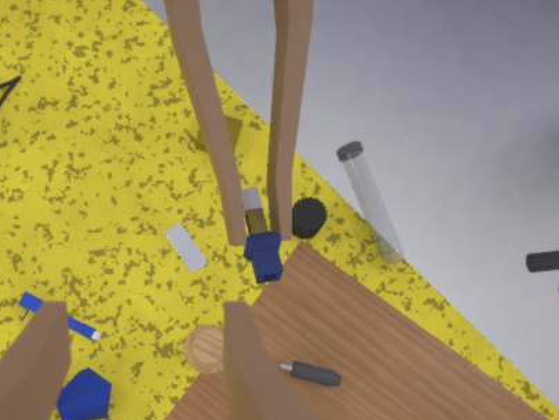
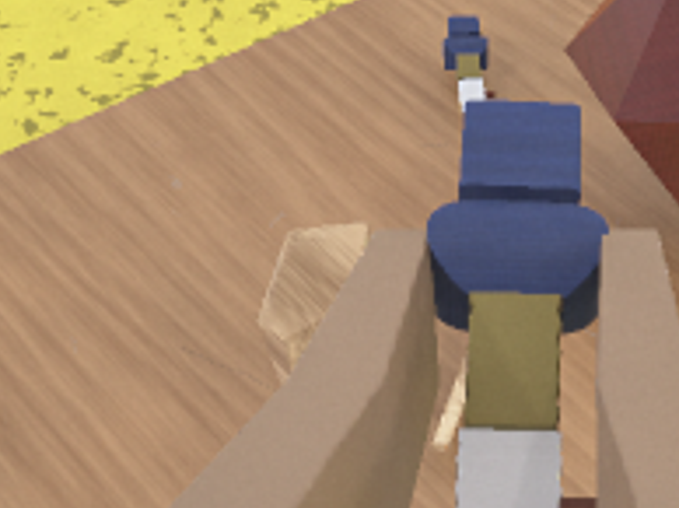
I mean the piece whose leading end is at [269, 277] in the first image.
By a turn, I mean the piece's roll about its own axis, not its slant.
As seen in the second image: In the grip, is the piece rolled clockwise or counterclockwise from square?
Clockwise
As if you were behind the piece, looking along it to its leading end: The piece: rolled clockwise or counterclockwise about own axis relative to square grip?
Clockwise
